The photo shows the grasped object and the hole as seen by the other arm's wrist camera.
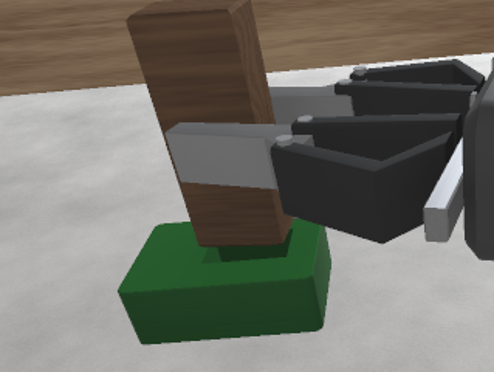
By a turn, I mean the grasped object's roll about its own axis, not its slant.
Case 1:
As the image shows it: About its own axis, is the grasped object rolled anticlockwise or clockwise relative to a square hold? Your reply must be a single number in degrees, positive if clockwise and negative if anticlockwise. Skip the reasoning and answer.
-11

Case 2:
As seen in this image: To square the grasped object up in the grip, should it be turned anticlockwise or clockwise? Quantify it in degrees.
Clockwise, 11 deg
